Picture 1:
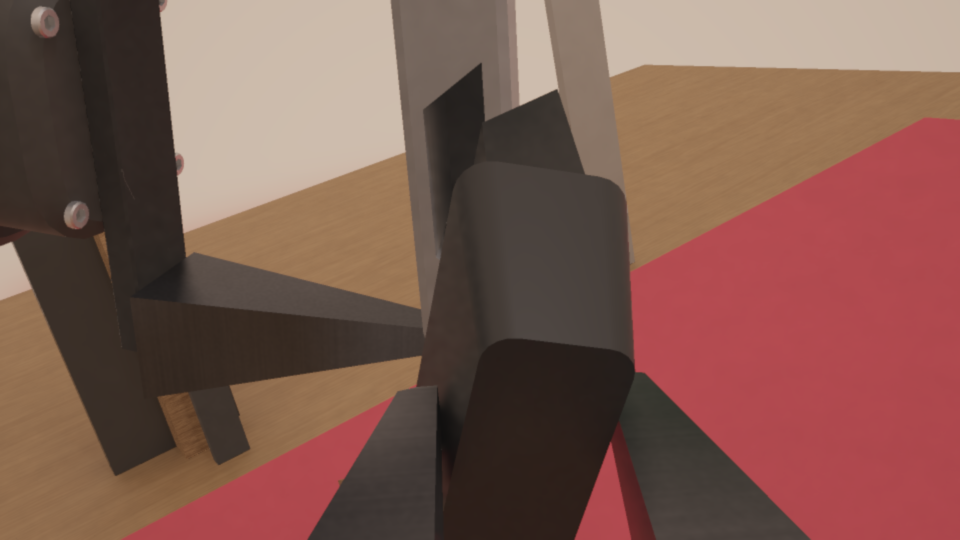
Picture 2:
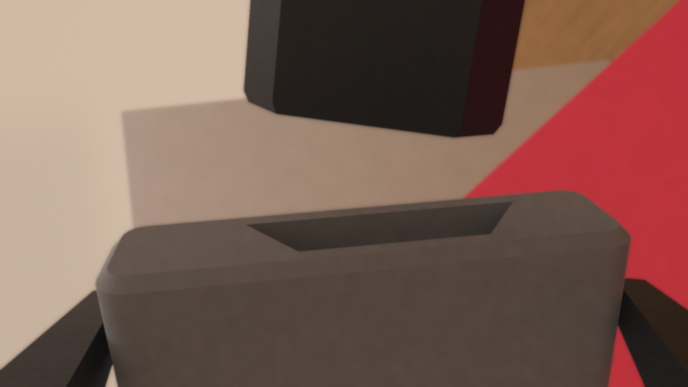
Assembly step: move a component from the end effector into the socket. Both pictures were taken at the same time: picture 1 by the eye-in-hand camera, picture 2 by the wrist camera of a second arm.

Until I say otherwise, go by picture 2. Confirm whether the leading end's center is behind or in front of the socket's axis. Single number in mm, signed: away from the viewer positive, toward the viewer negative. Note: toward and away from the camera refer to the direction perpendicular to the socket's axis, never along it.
6.4
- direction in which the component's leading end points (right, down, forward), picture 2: [-0.12, 0.96, 0.25]
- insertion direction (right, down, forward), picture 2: [0.04, 0.93, 0.37]
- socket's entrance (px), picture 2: (388,226)
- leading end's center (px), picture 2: (366,121)
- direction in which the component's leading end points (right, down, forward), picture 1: [-0.04, -0.55, 0.84]
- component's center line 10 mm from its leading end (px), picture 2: (376,47)
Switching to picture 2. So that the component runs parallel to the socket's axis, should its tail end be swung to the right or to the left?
left
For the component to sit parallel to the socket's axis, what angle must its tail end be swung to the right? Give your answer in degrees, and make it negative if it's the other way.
-8.6
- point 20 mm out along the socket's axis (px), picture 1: (445,230)
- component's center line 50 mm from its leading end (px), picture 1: (527,453)
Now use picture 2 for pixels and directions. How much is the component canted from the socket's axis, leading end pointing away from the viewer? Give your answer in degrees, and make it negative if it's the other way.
-7.7
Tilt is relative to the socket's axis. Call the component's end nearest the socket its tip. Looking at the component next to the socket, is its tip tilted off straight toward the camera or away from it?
Its tip is tilted off toward the camera.
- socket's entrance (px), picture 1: (459,185)
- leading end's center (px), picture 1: (496,201)
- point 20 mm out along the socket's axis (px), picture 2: (386,79)
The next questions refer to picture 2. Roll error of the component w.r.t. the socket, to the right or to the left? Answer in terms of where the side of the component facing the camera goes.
left
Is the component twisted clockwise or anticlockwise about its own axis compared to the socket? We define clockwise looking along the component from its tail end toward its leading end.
clockwise
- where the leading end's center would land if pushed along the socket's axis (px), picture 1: (500,173)
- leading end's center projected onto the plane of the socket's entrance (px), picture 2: (368,208)
